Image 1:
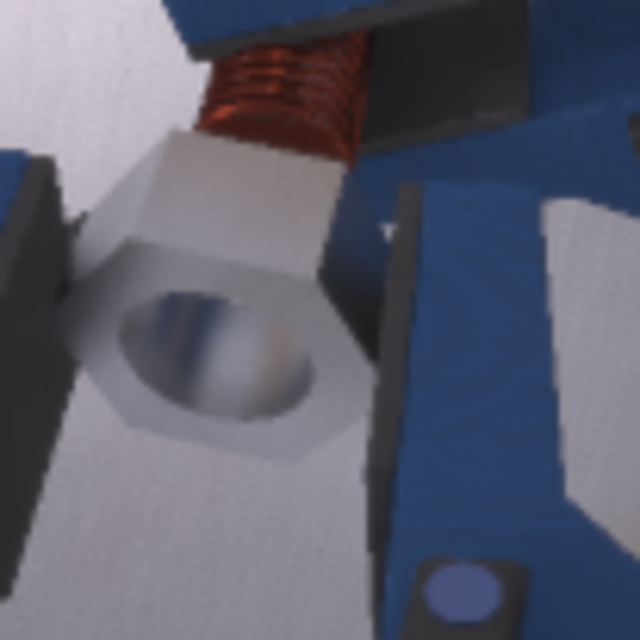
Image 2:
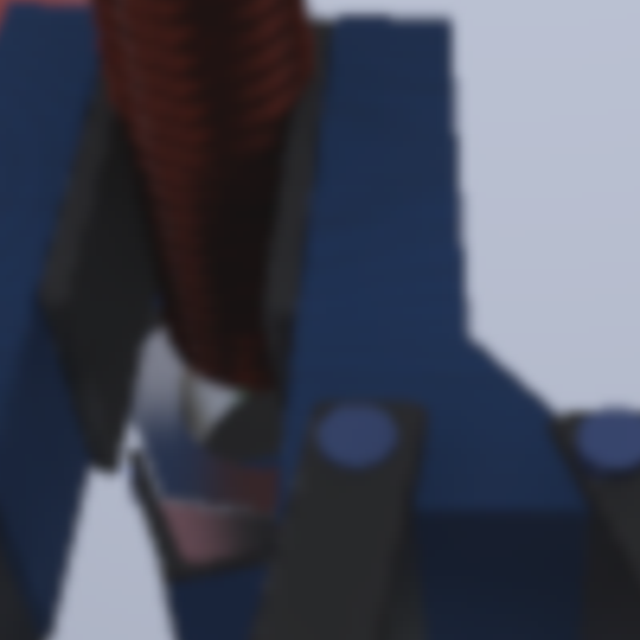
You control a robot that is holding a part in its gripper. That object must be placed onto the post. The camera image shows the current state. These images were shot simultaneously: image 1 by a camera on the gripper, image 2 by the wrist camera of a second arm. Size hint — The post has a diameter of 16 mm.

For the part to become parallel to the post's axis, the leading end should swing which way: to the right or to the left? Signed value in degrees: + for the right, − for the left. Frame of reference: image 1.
-3.8

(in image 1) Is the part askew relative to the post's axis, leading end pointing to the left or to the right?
Right

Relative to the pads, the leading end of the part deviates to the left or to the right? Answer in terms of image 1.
Right

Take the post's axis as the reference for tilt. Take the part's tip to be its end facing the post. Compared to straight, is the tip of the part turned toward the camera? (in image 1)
Yes

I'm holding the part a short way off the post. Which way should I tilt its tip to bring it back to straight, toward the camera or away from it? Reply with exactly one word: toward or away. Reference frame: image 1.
away
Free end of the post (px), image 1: (269, 167)
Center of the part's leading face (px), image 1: (250, 245)
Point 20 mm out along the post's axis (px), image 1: (236, 319)
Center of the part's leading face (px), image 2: (266, 392)
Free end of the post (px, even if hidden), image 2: (254, 325)
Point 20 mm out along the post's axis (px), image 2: (277, 443)
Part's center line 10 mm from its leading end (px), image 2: (279, 440)
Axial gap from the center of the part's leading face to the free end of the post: 10.9 mm
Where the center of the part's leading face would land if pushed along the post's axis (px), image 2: (253, 325)
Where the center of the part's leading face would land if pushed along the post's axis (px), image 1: (268, 166)
